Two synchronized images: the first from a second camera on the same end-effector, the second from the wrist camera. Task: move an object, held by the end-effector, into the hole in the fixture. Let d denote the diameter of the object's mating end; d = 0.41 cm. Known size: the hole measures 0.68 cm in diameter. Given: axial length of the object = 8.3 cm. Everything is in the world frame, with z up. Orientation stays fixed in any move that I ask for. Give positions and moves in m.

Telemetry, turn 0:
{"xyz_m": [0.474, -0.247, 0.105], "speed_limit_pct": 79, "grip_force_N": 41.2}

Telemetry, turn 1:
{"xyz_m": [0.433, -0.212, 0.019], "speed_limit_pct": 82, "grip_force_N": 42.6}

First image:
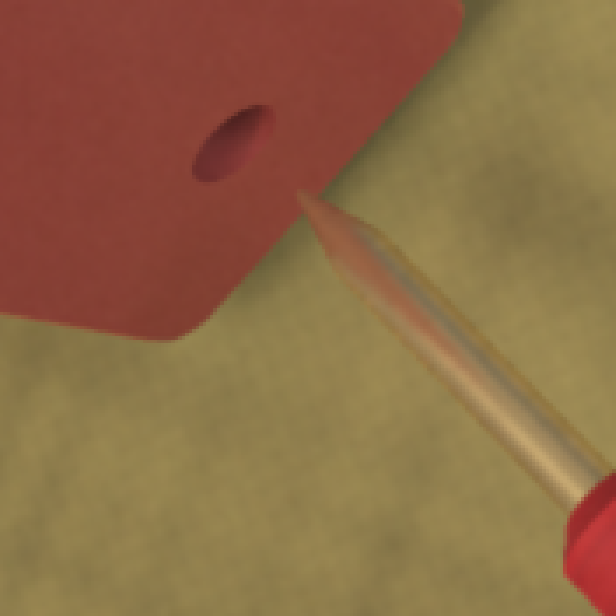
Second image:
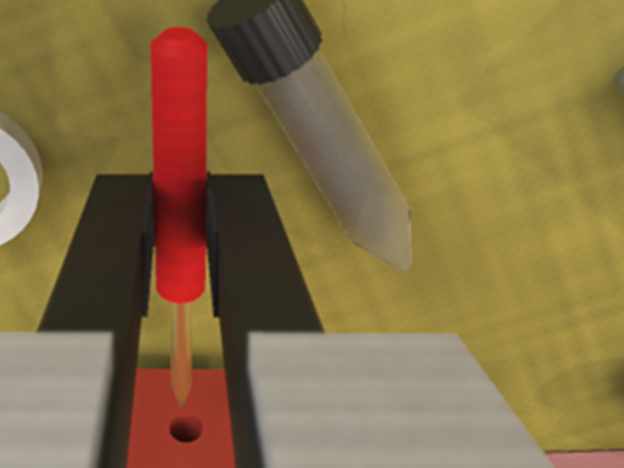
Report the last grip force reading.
42.6 N

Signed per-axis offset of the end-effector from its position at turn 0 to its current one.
[-0.041, 0.035, -0.086]

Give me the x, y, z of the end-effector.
[0.433, -0.212, 0.019]
